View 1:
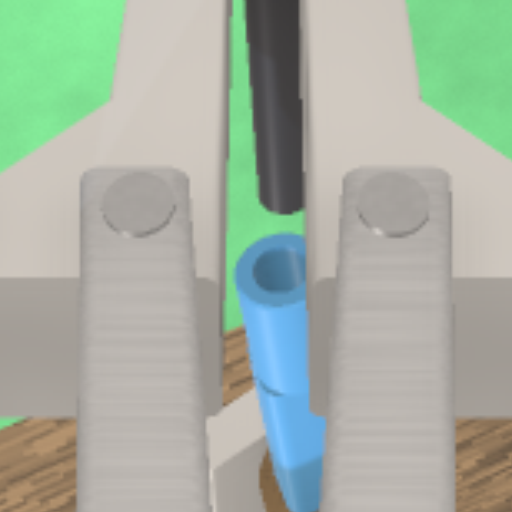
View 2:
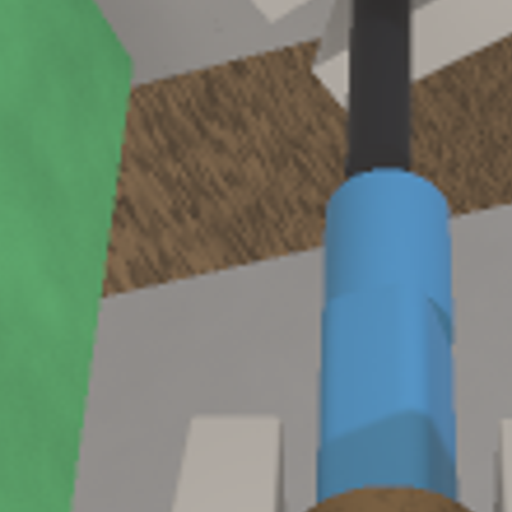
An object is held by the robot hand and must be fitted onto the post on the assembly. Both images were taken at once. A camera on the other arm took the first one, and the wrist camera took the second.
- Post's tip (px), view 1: (285, 193)
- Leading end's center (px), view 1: (281, 269)
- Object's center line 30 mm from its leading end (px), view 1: (315, 445)
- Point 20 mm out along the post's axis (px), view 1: (294, 331)
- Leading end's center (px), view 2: (387, 216)
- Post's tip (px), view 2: (379, 172)
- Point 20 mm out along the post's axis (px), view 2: (377, 319)
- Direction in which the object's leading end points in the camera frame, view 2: [-0.01, -0.68, 0.74]
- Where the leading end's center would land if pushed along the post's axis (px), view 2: (387, 154)
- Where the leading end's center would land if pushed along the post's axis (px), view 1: (276, 206)
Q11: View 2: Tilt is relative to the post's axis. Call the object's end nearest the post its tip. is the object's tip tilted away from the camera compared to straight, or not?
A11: no
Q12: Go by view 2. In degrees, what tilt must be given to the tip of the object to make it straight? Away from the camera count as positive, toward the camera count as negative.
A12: +5°
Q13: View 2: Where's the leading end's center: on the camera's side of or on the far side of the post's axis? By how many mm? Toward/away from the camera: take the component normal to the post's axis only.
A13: Camera's side, 1.7 mm
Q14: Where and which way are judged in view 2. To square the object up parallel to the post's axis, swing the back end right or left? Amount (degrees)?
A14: 0°
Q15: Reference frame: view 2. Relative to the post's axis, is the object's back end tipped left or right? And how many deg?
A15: 0°
